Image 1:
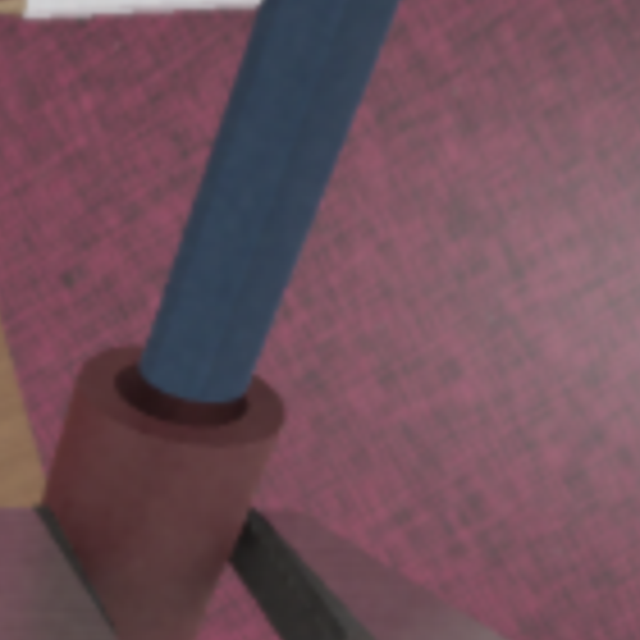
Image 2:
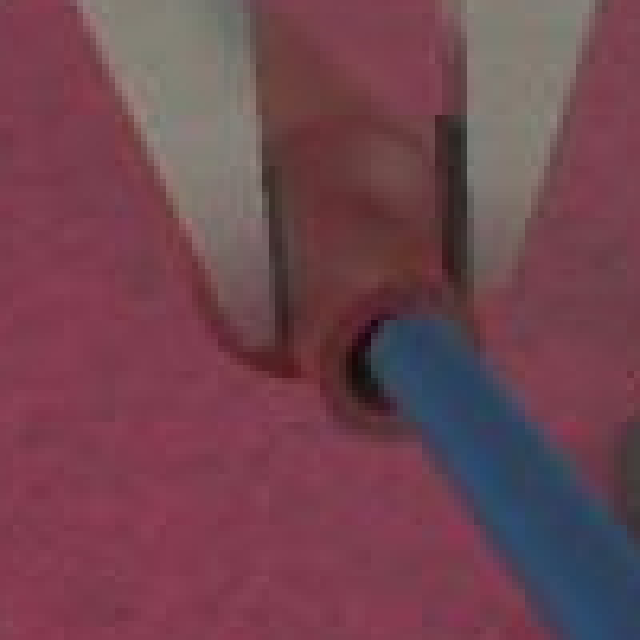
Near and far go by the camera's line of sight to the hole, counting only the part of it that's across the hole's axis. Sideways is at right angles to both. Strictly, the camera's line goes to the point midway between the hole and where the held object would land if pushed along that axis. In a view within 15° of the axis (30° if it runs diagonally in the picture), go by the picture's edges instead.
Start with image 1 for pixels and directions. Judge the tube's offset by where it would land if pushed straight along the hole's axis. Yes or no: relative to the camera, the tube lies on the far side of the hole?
No
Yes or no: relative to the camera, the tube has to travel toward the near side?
No
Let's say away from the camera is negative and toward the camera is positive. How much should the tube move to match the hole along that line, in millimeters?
-2.1 mm
